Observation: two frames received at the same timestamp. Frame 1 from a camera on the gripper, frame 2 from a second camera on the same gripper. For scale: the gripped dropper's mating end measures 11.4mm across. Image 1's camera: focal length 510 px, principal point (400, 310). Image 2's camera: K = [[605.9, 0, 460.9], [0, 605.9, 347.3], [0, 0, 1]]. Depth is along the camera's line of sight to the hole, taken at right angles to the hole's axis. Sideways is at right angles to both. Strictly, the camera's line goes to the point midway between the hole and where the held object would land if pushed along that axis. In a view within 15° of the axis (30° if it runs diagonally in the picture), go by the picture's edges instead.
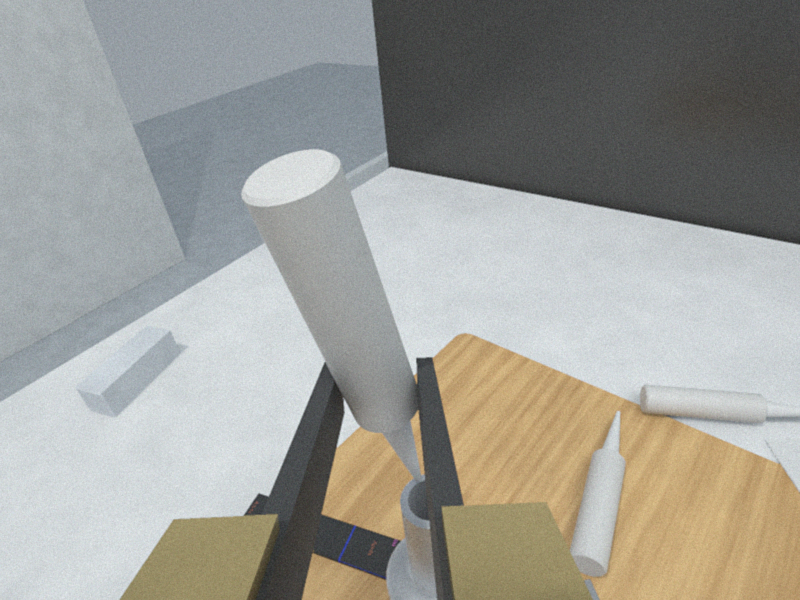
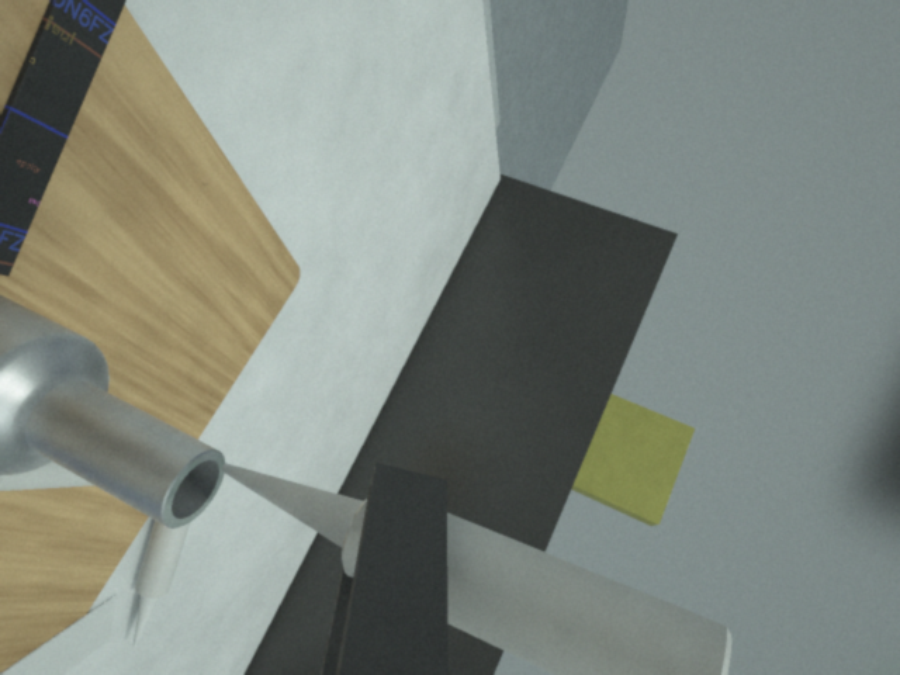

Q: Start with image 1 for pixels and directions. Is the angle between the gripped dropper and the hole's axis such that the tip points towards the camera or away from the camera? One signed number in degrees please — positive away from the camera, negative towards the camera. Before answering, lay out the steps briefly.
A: If it were straight, the gripped dropper would be seen about 35° from end-on
It's seen about 31° from end-on
Its back end leans 35 - 31 = 4° towards the camera, so its tip points away from the camera
Answer: 4

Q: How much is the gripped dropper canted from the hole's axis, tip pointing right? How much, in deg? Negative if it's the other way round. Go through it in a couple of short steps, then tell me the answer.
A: Tip at (418, 478)
50 mm back along its center line: (378, 385)
If it were straight, that would be at (406, 369)
The difference has a component of 28.8 px left
At about 3.68 px/mm, that's 28.8 / 3.68 = 7.8 mm
Its back end leans asin(7.8 / 50) = 9° that way, so its tip points right
Answer: 9

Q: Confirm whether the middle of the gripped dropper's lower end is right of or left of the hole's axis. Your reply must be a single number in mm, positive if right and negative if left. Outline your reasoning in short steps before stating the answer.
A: Tip at (418, 478), hole at (430, 499)
Gap along the axis ≈ 2.0 mm
Pushed straight in, it lands at (418, 482)
Its miss has a component of 10.3 px left
Scale that way ≈ 3.03 px/mm
Offset = 10.3 / 3.03 = 3.4 mm
Answer: -3.4

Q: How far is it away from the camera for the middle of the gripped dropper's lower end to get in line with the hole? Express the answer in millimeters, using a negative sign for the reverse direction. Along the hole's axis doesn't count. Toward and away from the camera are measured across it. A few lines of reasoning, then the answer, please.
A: Image 1: tip at (418, 478), hole at (430, 499)
Image 2: tip at (225, 467), hole at (196, 489)
Let g be the gap along the axis, d the offset away from image 1's camera, and s the offset to the right in image 1
s ≈ -3.4 mm
In image 1 it looks 6.7 mm out along the axis: 0.54 g + 0.84 d + 0.02 s = 6.7
In image 2 it looks 2.8 mm out along the axis: 0.87 g + 0.33 d + 0.36 s = 2.8
Solving: g = 2.1 mm, d = 6.7 mm
Answer: -6.7
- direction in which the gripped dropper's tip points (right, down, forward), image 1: [0.24, 0.72, 0.65]
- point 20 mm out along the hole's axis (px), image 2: (265, 527)
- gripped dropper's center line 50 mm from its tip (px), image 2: (401, 545)
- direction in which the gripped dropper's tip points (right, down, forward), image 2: [-0.89, -0.26, 0.37]
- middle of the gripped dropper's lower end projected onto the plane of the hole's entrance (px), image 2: (218, 464)

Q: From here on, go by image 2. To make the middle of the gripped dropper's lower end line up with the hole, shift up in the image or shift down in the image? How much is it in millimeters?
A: down, 7.2 mm

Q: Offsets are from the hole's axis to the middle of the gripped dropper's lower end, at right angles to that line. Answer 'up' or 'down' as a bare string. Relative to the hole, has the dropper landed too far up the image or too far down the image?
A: up
